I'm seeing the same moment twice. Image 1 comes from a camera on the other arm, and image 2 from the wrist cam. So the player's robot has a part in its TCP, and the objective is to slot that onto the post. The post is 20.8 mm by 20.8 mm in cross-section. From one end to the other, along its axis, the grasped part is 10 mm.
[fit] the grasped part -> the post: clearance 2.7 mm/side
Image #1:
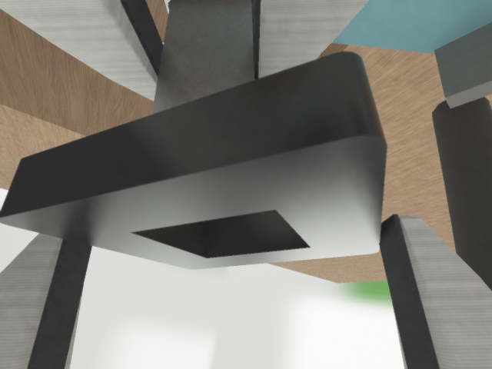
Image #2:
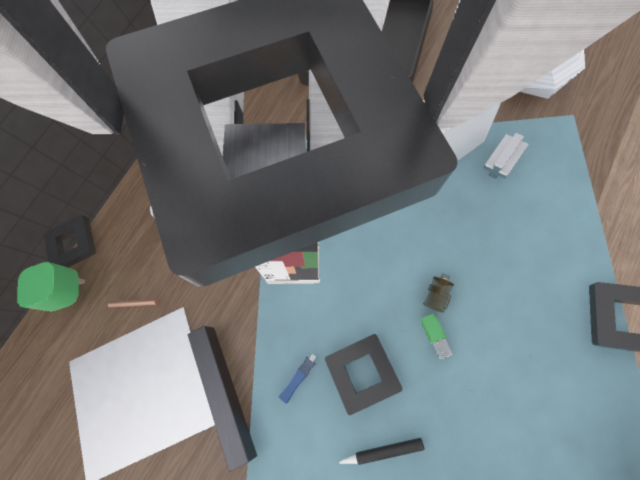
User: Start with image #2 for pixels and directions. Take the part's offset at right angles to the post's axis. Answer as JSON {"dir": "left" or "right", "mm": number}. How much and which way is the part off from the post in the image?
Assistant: {"dir": "right", "mm": 4.8}
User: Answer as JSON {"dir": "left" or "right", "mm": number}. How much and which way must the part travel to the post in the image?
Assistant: {"dir": "left", "mm": 4.8}
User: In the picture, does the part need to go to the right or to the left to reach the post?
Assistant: It needs to go to the left.
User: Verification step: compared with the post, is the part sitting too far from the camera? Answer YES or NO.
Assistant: NO
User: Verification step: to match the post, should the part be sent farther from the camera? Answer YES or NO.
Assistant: YES
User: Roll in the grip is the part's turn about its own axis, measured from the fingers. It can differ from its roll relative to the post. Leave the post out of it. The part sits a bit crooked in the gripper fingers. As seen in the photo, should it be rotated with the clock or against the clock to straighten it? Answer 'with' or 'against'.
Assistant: with
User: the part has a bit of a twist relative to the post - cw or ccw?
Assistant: ccw
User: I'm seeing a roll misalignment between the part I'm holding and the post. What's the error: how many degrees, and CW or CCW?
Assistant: 21° CCW
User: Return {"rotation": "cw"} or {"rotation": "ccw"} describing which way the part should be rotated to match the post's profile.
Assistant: {"rotation": "cw"}
